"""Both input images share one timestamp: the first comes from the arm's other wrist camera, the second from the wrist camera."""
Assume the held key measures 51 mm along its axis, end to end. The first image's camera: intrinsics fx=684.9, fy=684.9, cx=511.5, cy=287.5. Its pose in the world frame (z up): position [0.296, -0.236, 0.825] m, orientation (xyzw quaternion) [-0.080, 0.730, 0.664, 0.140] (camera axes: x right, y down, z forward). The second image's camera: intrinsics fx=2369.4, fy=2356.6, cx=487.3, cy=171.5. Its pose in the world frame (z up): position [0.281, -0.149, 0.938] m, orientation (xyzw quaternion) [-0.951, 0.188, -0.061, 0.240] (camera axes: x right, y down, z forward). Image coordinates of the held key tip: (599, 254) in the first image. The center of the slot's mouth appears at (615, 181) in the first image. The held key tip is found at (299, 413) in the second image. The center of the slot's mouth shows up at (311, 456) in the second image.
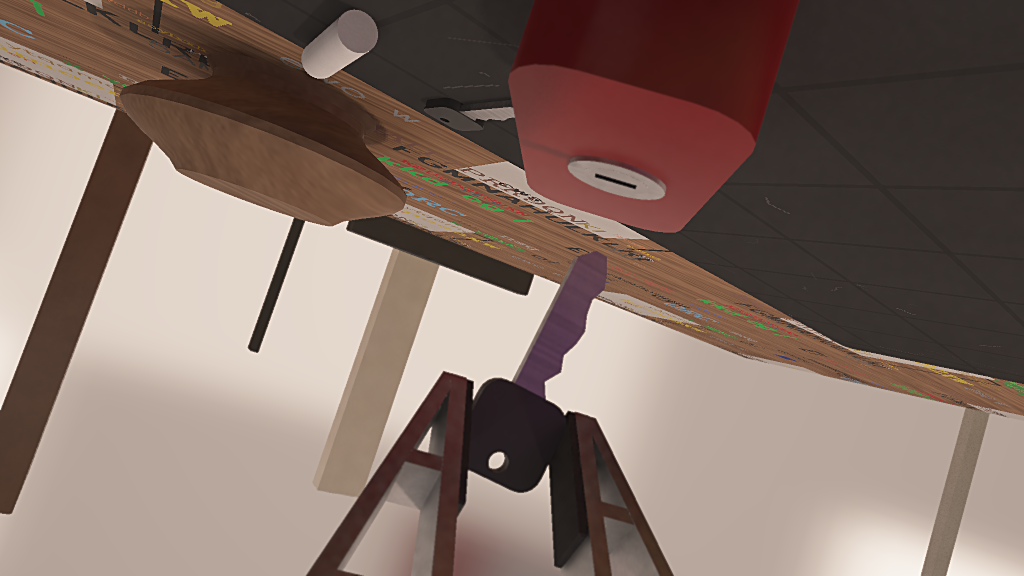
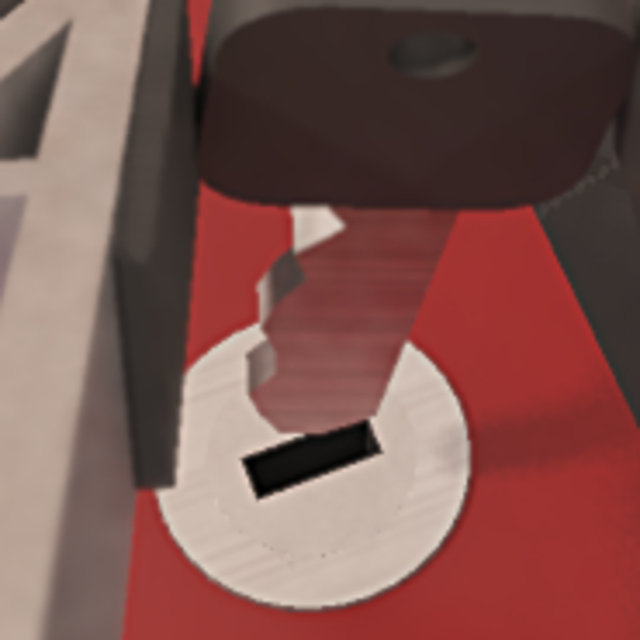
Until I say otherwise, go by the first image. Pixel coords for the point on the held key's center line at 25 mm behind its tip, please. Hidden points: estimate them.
(546, 361)
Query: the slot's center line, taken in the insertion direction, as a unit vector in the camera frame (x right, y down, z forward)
[0.31, -0.95, 0.08]
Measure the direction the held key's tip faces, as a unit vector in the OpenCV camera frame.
[0.45, -0.88, 0.13]
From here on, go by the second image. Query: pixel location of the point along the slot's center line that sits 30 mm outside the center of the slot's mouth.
(292, 263)
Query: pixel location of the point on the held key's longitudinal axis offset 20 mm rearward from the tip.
(344, 277)
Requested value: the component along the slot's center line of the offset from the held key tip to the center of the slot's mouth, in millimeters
17.0 mm
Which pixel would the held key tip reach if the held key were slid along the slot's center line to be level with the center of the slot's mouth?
(310, 509)
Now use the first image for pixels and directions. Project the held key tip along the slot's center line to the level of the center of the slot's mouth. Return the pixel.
(623, 178)
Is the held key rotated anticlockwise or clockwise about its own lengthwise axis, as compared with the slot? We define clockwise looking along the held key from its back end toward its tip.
clockwise
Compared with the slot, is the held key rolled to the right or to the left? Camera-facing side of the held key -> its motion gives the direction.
right
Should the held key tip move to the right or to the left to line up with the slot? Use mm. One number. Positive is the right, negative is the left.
-1.5
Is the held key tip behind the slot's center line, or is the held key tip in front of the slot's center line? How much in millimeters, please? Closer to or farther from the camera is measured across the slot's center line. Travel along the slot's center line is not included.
in front, 3.6 mm
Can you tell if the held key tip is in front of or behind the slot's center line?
in front
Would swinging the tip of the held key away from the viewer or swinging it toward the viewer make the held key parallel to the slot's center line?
toward
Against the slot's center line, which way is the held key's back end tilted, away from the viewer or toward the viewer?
toward
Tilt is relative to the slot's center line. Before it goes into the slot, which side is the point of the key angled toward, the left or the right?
It's angled toward the right.
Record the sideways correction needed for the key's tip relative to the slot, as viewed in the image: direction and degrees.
Left, 9°
